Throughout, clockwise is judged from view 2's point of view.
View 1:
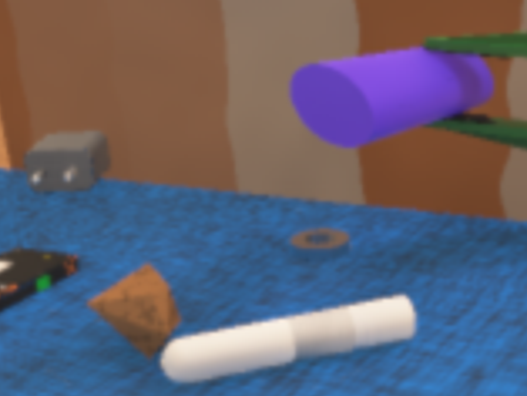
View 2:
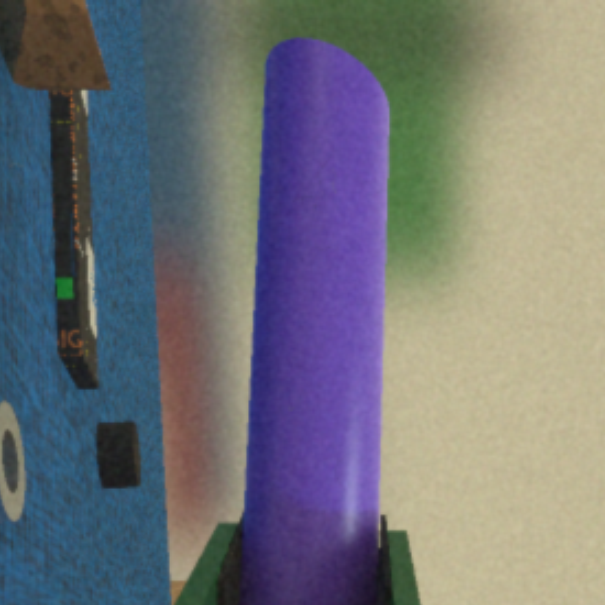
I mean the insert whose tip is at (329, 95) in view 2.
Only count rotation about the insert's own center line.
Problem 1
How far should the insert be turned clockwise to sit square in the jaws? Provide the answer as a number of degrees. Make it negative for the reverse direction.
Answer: 26.4
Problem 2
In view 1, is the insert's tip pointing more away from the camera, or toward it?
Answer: toward
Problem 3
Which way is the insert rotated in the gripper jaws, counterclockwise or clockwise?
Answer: counterclockwise
